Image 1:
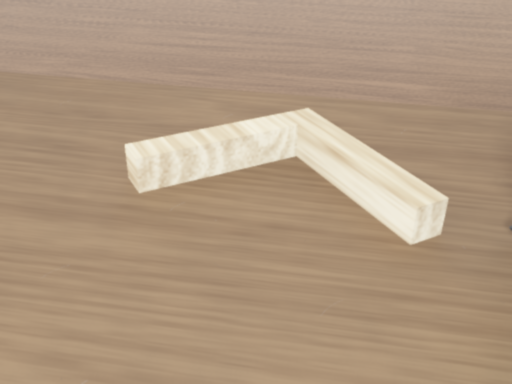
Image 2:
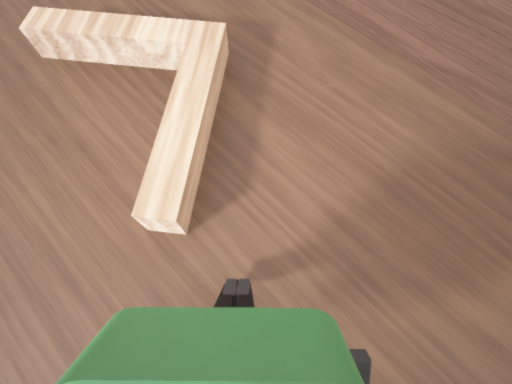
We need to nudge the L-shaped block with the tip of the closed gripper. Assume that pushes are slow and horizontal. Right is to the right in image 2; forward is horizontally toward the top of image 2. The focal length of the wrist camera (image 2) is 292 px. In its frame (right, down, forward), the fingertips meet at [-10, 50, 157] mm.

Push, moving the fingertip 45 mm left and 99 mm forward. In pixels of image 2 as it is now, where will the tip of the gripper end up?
[175, 132]

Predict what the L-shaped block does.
It slides, and turns clockwise by about 15° (seen from above).
